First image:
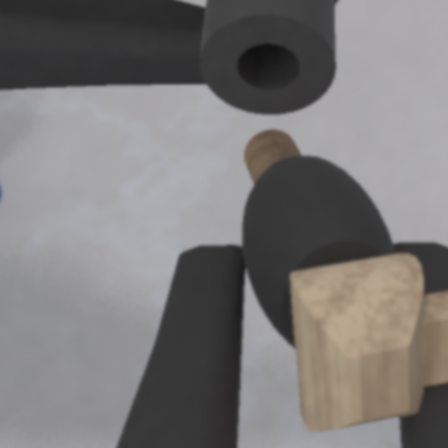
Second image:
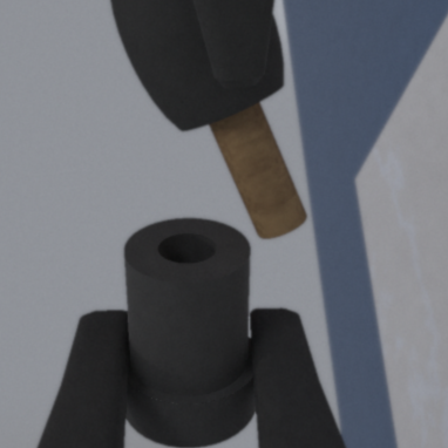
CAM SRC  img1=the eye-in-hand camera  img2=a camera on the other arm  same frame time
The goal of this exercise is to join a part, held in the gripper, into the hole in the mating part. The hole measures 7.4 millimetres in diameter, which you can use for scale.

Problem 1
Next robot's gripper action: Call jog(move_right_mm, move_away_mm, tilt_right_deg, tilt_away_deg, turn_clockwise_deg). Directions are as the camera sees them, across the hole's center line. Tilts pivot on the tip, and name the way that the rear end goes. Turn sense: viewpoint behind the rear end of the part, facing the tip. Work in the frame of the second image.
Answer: jog(-11.9, -1.2, 24, -11, 0)

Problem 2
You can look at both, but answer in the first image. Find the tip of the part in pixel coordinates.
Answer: (270, 153)

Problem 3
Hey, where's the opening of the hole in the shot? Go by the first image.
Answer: (268, 67)

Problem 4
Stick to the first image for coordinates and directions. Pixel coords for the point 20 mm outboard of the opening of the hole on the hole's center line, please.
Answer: (263, 197)

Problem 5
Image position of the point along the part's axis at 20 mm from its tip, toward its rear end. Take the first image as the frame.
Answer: (304, 226)

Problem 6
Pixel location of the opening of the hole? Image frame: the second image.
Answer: (187, 247)

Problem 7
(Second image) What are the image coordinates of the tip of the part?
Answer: (283, 226)

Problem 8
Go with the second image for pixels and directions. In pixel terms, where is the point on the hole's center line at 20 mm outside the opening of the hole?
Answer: (184, 95)

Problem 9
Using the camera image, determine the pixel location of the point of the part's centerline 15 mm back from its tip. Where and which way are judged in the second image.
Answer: (235, 116)

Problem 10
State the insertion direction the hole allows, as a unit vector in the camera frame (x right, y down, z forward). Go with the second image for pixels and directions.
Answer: [-0.01, 0.87, 0.50]

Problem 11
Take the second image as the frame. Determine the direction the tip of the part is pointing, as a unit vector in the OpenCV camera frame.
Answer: [0.40, 0.87, 0.28]

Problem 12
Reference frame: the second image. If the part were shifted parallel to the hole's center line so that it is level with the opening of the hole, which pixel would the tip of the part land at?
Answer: (282, 244)

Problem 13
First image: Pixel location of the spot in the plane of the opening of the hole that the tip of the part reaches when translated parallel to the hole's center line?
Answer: (270, 137)
